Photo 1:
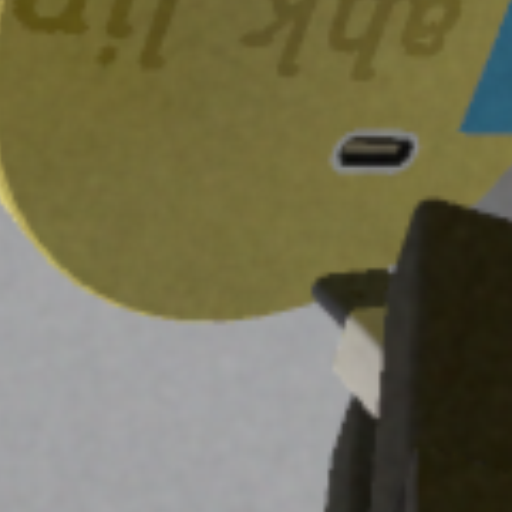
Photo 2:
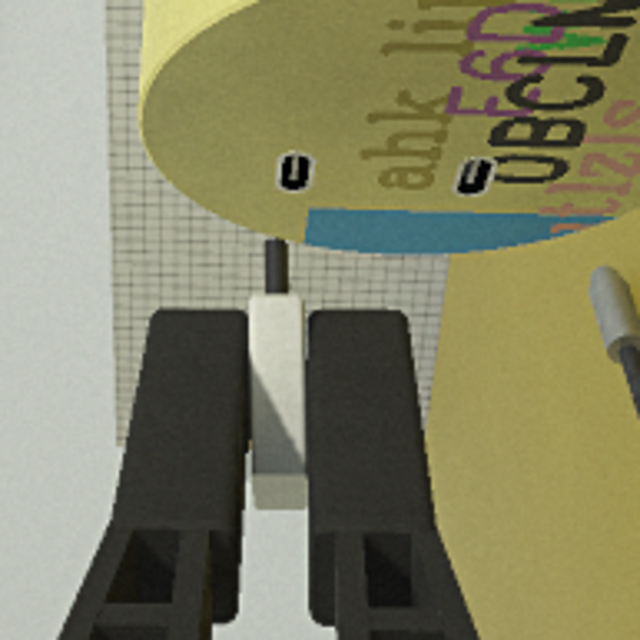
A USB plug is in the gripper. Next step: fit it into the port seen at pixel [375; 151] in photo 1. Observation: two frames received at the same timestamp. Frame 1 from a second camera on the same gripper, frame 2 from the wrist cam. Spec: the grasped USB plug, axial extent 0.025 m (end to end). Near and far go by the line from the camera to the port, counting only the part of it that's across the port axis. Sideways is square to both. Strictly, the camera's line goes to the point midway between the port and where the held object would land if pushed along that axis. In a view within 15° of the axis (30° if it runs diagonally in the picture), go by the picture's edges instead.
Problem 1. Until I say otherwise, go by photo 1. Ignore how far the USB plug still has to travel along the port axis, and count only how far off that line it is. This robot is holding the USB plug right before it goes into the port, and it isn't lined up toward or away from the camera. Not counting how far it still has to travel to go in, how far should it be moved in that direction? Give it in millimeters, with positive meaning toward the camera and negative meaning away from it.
-9.8 mm
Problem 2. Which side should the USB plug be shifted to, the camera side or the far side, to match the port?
The far side, 9.8 mm.
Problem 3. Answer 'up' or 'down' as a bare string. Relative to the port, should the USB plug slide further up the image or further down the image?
up
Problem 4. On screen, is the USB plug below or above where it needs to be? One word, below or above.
below
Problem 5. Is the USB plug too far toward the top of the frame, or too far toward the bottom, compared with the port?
Too far toward the bottom
